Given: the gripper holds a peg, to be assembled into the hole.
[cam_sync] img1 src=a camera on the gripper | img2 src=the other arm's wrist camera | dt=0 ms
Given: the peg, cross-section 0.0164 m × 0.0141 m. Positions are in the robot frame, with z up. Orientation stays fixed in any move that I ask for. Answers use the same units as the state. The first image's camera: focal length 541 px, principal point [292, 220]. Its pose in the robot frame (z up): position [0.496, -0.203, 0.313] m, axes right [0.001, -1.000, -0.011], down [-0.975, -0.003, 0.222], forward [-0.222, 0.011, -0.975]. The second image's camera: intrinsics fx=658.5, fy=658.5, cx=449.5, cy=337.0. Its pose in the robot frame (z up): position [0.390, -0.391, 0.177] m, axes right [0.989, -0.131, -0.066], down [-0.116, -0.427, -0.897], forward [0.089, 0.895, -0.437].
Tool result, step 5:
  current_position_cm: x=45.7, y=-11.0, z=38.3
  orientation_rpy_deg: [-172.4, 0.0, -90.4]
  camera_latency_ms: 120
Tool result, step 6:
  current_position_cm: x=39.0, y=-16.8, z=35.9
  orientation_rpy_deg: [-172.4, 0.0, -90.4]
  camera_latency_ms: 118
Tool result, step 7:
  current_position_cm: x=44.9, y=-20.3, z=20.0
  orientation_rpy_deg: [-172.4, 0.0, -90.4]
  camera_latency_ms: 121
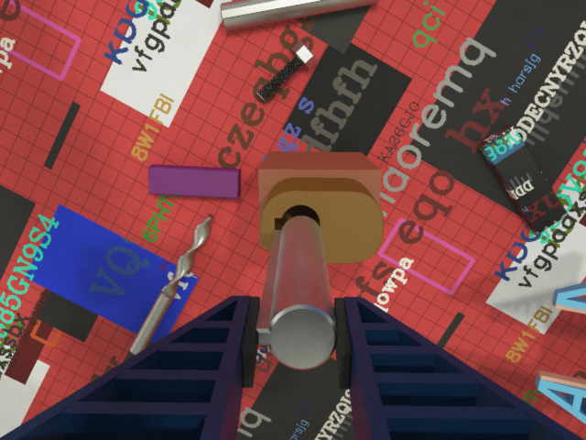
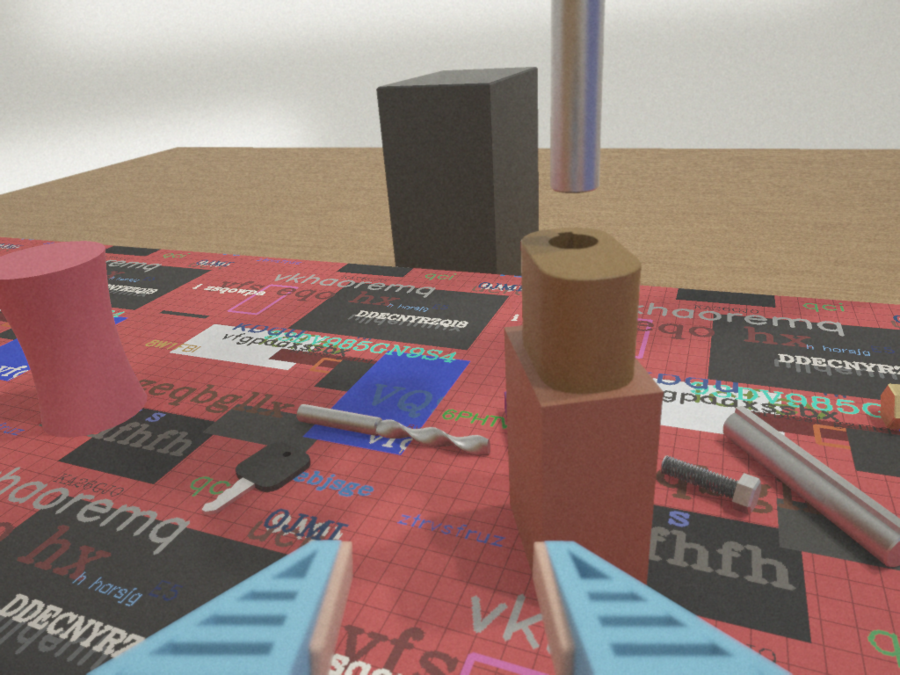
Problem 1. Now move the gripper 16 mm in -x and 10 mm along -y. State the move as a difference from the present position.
x=-1.6, y=-1.0, z=0.0

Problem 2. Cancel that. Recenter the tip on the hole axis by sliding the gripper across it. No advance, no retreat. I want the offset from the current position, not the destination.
x=0.0, y=0.0, z=0.0

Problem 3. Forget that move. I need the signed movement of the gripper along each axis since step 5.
x=-0.8, y=-9.3, z=-18.3
